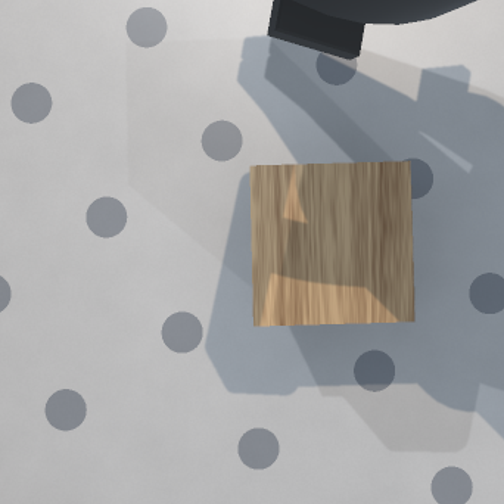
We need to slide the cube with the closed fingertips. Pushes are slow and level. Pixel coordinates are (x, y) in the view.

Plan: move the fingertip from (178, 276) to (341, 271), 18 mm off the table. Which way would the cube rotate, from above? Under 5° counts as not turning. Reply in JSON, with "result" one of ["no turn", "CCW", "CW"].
{"result": "CCW"}
